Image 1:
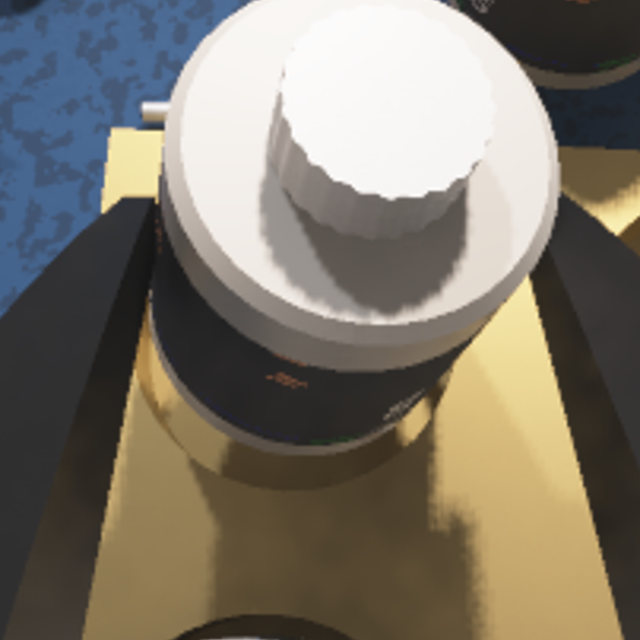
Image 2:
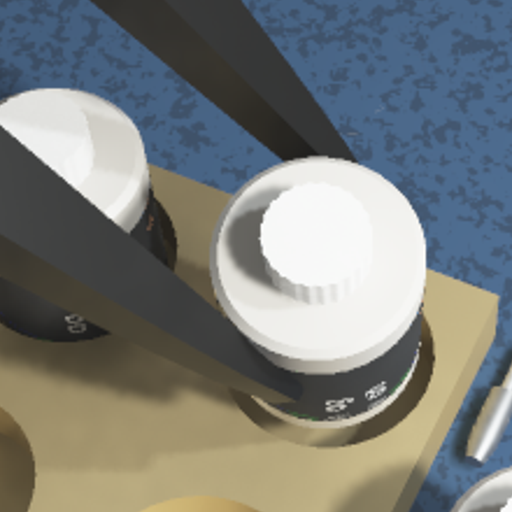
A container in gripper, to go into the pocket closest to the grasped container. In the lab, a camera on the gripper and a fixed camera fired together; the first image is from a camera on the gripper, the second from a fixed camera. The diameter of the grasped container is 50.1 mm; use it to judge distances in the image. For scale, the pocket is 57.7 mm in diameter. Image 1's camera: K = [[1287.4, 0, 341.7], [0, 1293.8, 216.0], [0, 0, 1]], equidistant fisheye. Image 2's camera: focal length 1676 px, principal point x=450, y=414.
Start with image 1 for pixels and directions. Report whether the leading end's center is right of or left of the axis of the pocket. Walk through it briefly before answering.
Leading end at x=298, y=311, pocket at x=292, y=325
Gap along the axis ≈ 9.5 mm
Pushed straight in, it lands at x=302, y=324
Its miss has a component of 9.2 px right
Scale that way ≈ 5.74 px/mm
Offset = 9.2 / 5.74 = 1.6 mm
Answer: right
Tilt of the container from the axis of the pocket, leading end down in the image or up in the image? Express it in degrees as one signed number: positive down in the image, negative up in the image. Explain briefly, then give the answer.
Leading end at x=298, y=311
50 mm back along its center line: x=351, y=187
If it were straight, that would be at x=272, y=218
The difference has a component of 32.9 px up in the image
At about 7.32 px/mm, that's 32.9 / 7.32 = 4.5 mm
Its back end leans asin(4.5 / 50) = 5° that way, so its leading end points down in the image
Answer: 5
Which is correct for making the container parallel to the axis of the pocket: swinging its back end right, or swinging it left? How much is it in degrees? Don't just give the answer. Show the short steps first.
Leading end at x=298, y=311
50 mm back along its center line: x=351, y=187
If it were straight, that would be at x=272, y=218
The difference has a component of 77.8 px right
At about 7.67 px/mm, that's 77.8 / 7.67 = 10.1 mm
Its back end leans asin(10.1 / 50) = 12° that way, so its leading end points left
Answer: 12° left
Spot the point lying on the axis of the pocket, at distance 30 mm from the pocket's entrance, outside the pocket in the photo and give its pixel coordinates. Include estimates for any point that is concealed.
x=278, y=279
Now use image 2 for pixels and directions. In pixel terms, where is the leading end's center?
x=325, y=340
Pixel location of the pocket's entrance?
x=328, y=353
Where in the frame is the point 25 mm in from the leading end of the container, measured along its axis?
x=322, y=308
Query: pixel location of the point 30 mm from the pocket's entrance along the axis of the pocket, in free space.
x=324, y=293
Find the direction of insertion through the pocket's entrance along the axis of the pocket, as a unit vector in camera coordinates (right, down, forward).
[-0.03, 0.48, 0.88]
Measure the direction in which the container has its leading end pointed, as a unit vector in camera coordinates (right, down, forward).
[-0.04, 0.27, 0.96]
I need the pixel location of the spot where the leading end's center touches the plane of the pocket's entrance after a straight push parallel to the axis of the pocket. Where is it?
x=326, y=358
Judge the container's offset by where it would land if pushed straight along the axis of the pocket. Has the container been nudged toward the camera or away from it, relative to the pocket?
Toward it
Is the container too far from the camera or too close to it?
Too close to the camera, by 1.5 mm.
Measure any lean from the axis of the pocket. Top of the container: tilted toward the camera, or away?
Toward
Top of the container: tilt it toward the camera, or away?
Away
